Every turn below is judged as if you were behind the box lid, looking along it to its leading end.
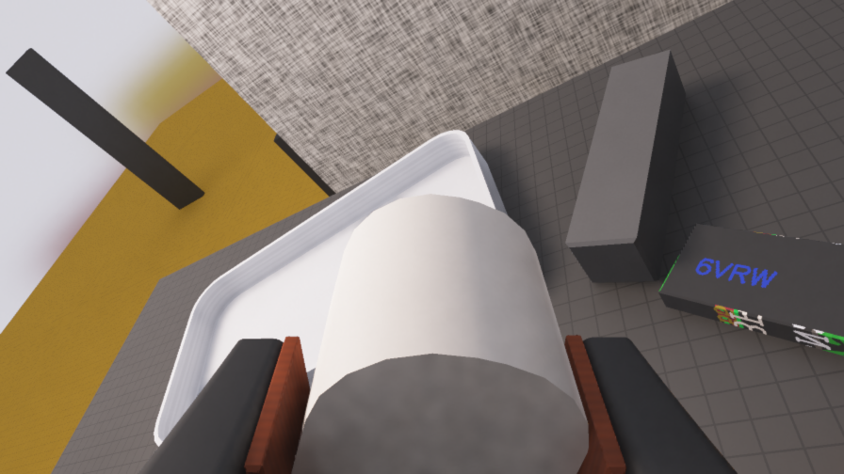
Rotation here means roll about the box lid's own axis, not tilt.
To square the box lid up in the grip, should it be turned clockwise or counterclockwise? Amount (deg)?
17° counterclockwise
